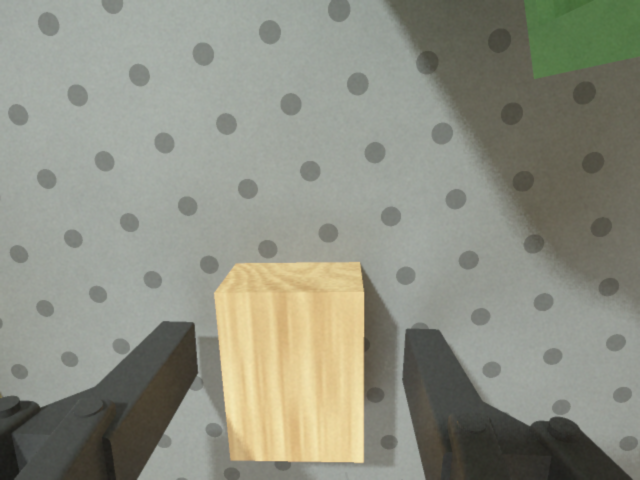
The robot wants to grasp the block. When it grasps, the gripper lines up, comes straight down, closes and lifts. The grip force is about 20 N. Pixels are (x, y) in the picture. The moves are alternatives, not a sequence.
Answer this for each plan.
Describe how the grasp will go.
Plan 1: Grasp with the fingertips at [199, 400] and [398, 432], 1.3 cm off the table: It's held firmly, and lifts cleanly.
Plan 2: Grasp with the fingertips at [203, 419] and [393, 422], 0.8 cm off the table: It's held firmly, and lifts cleanly.
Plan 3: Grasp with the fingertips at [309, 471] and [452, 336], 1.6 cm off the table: It slips out as the fingers close.
